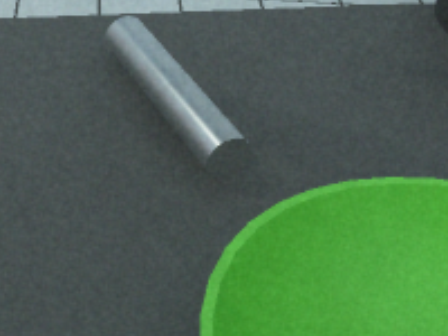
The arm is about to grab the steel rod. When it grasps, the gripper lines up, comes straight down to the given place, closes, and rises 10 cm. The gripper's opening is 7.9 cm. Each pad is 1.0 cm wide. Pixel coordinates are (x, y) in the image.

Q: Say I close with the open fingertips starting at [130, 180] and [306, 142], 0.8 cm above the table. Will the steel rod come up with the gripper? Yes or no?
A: Yes
